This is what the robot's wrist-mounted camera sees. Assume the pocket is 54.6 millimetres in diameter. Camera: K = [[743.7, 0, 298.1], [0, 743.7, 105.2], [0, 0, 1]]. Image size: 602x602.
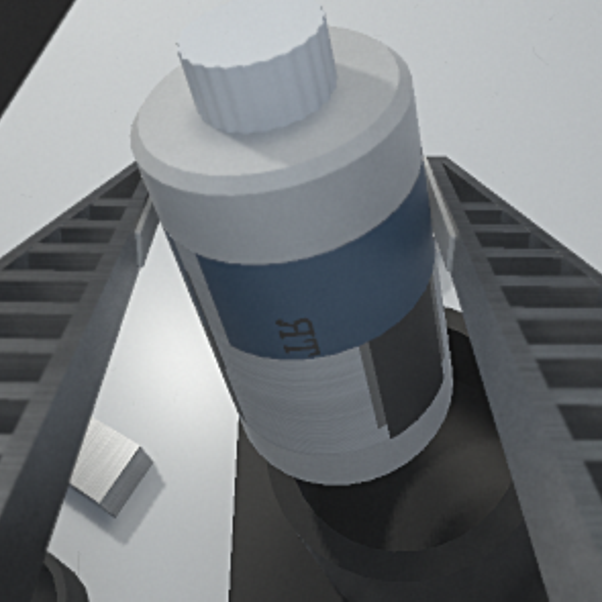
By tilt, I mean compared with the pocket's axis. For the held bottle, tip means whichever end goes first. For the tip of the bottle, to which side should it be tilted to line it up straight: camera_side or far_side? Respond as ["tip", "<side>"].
["tip", "far_side"]

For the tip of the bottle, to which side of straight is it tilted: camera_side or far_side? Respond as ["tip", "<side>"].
["tip", "camera_side"]

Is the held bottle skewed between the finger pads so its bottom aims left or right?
right

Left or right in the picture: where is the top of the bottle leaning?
Right

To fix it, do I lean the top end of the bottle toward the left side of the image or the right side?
Left side

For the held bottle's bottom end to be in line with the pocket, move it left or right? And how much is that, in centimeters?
0.83 cm right

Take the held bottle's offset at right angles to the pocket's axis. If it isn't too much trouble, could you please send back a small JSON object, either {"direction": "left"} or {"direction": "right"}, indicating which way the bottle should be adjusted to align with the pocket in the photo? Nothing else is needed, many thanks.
{"direction": "right"}

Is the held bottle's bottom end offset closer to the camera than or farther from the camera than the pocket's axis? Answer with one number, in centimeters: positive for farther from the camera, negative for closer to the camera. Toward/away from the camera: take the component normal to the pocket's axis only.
0.55

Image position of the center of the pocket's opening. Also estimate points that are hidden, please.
(400, 422)

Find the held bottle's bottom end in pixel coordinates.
(344, 384)

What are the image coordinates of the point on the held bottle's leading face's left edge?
(251, 419)

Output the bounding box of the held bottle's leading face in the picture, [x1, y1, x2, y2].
[249, 307, 444, 480]

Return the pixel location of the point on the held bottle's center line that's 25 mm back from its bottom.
(324, 310)

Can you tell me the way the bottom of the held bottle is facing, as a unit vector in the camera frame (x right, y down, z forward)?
[0.20, 0.82, 0.54]

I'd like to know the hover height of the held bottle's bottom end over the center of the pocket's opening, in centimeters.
1.46

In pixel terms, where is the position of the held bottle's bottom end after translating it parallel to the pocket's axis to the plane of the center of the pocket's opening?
(359, 416)
